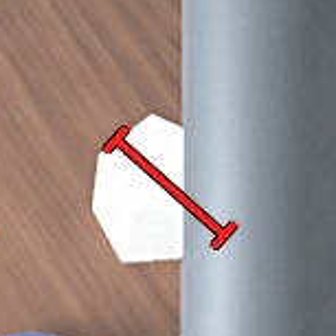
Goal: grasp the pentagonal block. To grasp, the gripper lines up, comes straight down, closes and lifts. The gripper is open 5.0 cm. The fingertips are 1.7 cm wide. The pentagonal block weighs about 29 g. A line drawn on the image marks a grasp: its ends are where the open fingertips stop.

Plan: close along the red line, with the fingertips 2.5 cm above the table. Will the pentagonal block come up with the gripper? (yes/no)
yes
